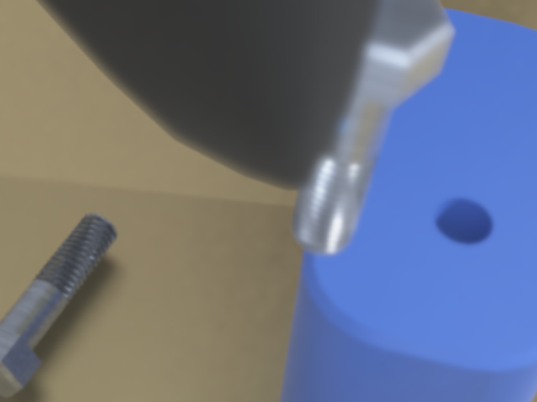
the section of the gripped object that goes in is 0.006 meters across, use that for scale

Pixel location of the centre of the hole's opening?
(463, 220)
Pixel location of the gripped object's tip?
(321, 230)
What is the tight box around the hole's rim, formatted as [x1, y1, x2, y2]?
[434, 198, 493, 244]
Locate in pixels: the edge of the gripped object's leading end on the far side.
(329, 206)
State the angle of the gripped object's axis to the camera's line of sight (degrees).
35°
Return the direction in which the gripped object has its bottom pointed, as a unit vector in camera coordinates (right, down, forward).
[-0.17, 0.55, 0.82]
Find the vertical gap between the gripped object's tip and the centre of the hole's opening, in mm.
8.3 mm
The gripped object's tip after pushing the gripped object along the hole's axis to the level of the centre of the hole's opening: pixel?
(312, 281)
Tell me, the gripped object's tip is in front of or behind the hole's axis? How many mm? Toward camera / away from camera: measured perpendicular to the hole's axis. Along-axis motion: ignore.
in front, 13.1 mm
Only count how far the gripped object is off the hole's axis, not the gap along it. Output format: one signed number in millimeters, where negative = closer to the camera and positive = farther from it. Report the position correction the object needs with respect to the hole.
13.1
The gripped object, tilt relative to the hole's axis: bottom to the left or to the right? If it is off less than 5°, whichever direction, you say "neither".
neither
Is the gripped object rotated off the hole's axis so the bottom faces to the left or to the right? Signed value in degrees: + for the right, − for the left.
-4
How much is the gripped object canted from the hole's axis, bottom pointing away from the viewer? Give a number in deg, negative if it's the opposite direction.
4
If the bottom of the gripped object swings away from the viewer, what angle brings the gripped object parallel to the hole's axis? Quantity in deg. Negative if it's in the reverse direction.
-4
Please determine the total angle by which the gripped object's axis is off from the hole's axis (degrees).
5°
